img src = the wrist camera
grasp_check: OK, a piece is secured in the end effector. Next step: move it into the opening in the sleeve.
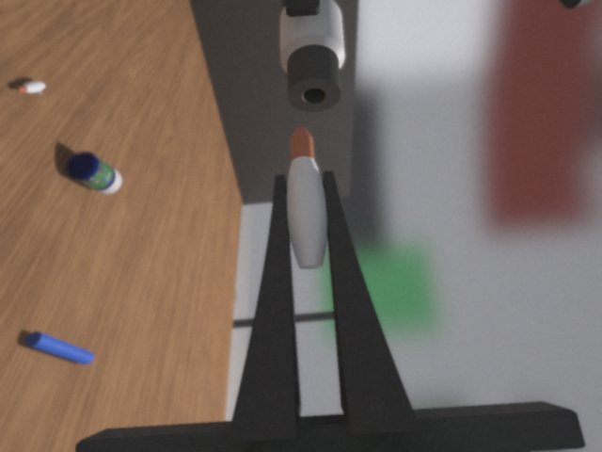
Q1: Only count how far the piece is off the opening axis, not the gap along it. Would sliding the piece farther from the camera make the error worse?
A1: Yes

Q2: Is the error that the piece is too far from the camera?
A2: Yes

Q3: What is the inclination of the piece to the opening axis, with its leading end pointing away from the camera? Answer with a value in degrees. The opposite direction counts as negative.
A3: 2

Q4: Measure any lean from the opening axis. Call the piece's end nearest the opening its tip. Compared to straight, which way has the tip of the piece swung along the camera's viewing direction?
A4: Away from the camera

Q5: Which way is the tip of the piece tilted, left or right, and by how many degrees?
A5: Left, 2 degrees

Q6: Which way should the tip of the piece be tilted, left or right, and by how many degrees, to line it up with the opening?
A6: Right, 2 degrees

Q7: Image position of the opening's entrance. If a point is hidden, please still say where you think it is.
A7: (314, 96)

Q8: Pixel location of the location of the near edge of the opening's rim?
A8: (314, 89)

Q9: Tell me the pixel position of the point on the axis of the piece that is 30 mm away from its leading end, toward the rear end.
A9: (309, 251)

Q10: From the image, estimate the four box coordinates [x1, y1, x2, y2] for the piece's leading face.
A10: [295, 126, 306, 132]

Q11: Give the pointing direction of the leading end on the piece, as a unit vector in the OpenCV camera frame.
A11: [-0.06, -0.95, 0.31]

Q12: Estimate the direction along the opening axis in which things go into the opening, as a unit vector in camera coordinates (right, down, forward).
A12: [-0.03, -0.96, 0.28]

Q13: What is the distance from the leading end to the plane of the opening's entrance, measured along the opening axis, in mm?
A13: 7.6 mm

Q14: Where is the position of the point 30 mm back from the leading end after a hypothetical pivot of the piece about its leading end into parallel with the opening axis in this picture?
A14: (304, 252)

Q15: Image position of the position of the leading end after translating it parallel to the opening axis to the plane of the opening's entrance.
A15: (299, 102)
